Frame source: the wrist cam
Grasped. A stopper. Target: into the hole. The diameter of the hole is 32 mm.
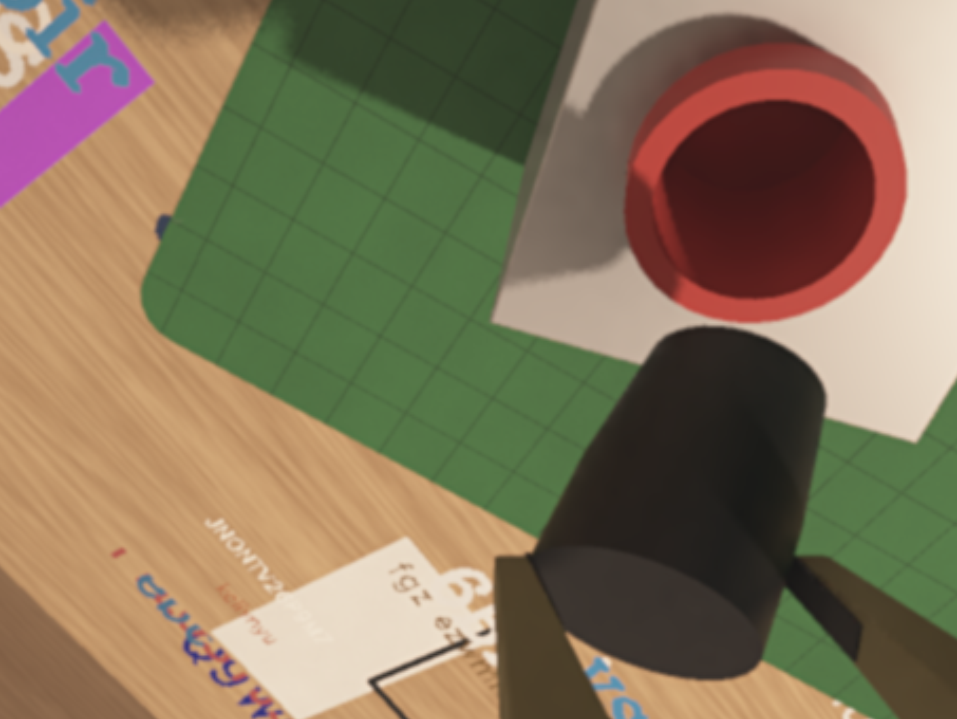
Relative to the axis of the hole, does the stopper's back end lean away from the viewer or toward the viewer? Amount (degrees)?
20° away

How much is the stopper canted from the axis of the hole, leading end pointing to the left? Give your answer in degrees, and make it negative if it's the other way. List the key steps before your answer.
Leading end at (735, 385)
30 mm back along its center line: (664, 555)
If it were straight, that would be at (739, 508)
The difference has a component of 80.4 px to the left
At about 7.79 px/mm, that's 80.4 / 7.79 = 10.3 mm
Its back end leans asin(10.3 / 30) = 20° that way, so its leading end points to the right
So: -20

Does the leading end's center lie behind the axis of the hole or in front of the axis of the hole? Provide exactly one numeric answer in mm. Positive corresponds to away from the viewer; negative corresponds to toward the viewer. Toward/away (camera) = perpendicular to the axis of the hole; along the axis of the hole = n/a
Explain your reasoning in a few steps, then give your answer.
Leading end at (735, 385), hole at (761, 204)
Gap along the axis ≈ 25.2 mm
Pushed straight in, it lands at (732, 300)
Its miss has a component of 91.9 px away from the viewer
Scale that way ≈ 5.89 px/mm
Offset = 91.9 / 5.89 = 15.6 mm
So: +15.6
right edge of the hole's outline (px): (876, 188)
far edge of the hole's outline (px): (765, 298)
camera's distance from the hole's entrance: 22.7 cm
